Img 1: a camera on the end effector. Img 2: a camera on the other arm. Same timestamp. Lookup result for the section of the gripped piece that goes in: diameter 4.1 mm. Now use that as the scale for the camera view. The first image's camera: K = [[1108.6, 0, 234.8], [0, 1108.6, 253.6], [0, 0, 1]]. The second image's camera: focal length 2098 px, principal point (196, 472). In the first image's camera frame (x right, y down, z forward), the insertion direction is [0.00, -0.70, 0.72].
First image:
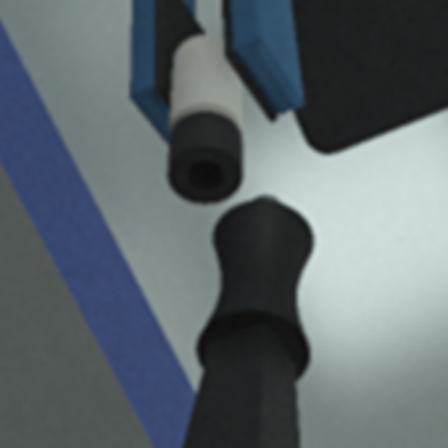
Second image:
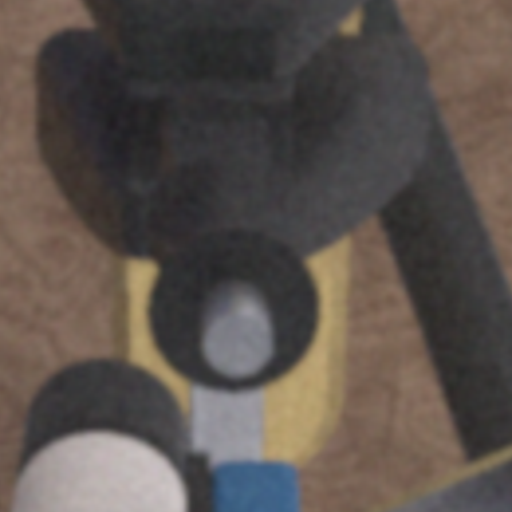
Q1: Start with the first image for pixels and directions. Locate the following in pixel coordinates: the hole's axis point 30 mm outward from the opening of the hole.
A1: (200, 378)

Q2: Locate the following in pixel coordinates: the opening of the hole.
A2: (205, 176)

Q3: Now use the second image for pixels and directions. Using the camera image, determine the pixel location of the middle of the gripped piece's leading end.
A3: (238, 345)

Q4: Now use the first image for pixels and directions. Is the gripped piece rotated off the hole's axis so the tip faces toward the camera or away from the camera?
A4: away

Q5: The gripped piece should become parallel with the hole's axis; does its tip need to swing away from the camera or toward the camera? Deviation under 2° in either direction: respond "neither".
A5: toward

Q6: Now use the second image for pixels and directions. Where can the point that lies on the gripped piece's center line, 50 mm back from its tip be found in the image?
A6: (209, 123)

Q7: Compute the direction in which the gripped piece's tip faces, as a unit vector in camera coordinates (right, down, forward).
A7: [0.03, 0.41, -0.91]

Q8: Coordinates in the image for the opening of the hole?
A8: (105, 429)

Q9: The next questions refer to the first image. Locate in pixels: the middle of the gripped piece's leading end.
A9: (266, 209)

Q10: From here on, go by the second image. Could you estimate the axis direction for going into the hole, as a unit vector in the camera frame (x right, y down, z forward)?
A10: [0.00, 0.52, -0.85]

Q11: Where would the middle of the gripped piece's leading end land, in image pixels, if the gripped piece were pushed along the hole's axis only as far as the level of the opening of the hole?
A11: (241, 423)

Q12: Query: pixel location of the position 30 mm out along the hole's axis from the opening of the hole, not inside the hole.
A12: (120, 205)

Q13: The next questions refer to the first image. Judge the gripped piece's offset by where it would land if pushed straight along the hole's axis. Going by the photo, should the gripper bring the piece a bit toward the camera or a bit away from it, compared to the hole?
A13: A bit away from the camera, 3 mm.

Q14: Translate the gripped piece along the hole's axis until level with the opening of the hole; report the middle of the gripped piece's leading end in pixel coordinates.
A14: (264, 154)

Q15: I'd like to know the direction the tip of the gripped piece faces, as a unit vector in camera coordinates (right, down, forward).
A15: [0.08, -0.62, 0.78]

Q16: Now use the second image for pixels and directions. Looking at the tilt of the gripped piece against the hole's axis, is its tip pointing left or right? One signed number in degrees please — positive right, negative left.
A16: +1
